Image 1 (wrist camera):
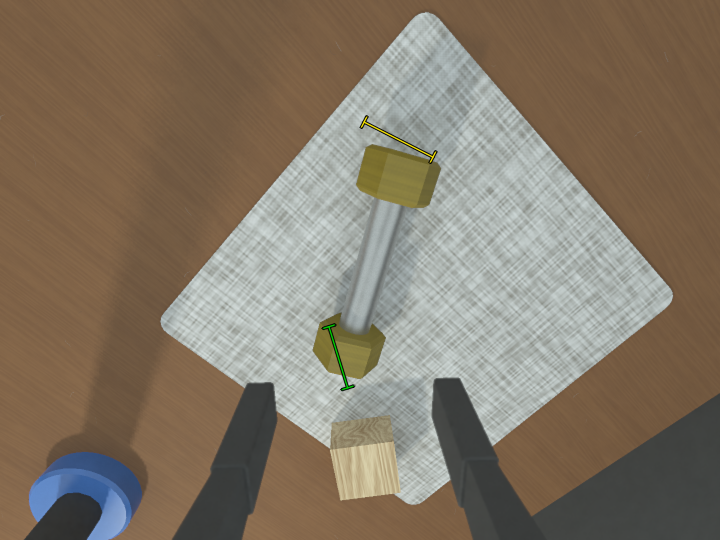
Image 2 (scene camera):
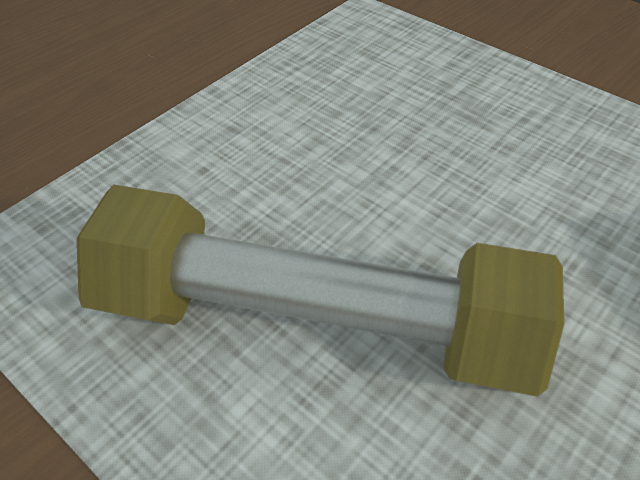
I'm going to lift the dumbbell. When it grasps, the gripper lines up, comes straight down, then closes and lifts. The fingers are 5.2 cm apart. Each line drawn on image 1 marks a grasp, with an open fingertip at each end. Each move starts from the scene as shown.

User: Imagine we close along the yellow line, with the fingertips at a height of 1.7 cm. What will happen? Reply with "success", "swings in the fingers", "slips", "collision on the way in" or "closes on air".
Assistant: collision on the way in

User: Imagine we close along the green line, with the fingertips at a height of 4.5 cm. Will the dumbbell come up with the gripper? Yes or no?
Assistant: No
